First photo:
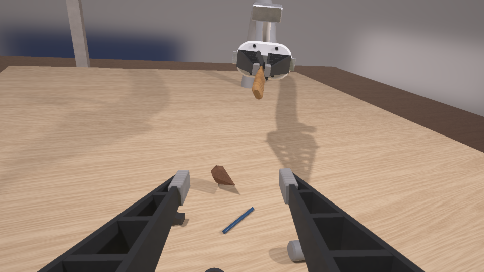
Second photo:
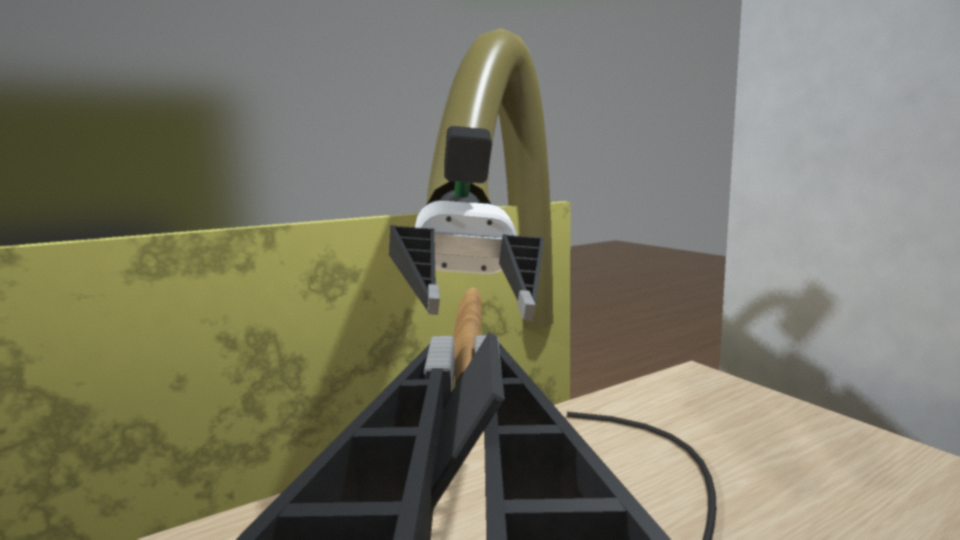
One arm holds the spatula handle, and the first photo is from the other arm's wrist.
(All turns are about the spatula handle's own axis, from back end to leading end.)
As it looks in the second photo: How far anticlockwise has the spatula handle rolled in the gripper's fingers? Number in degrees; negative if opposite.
-32

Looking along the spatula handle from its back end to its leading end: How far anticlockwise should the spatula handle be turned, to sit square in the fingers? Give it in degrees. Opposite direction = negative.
32

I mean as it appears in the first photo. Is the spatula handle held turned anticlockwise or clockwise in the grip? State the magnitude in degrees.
anticlockwise, 32°
